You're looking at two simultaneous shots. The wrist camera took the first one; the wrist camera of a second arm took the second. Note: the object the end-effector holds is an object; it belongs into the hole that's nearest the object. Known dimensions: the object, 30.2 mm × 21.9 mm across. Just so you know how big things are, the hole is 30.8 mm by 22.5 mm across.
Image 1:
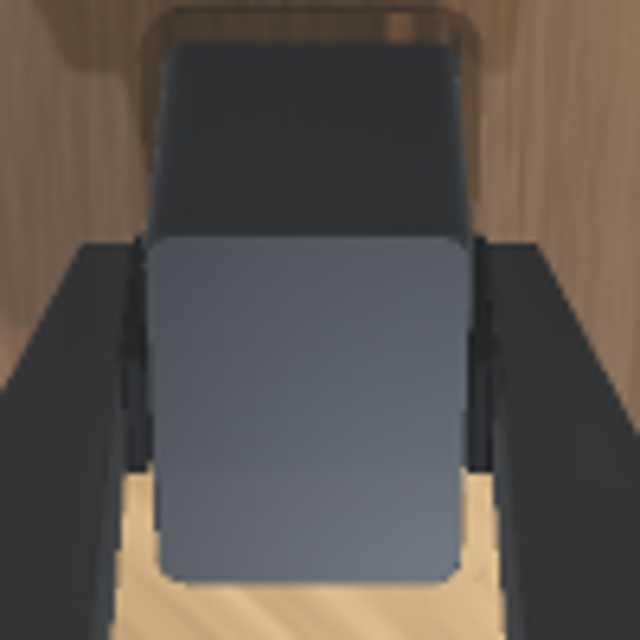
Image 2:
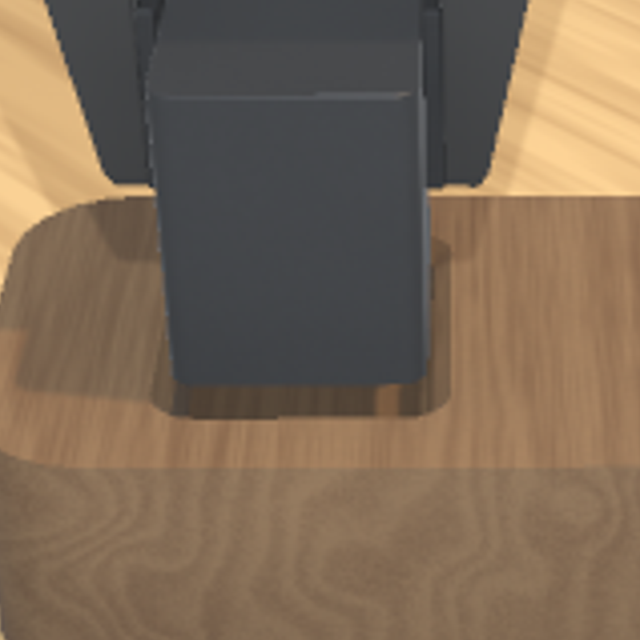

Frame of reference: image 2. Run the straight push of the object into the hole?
Yes. It's lined up and straight, so slide it straight in.
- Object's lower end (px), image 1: [311, 211]
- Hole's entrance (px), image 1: [311, 198]
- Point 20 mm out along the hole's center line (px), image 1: [310, 349]
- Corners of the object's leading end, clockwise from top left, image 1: [163, 39], [459, 39], [448, 371], [175, 370]
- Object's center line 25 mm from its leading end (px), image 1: [308, 405]
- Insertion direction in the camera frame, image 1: [0.00, -0.58, 0.82]
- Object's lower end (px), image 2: [306, 301]
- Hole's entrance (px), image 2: [307, 320]
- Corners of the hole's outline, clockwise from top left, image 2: [196, 240], [434, 240], [431, 408], [167, 409]
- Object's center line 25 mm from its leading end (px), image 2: [292, 39]
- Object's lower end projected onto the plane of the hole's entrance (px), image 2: [307, 320]
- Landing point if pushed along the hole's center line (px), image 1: [311, 198]

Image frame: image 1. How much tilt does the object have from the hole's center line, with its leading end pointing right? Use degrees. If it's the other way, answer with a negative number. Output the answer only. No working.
0
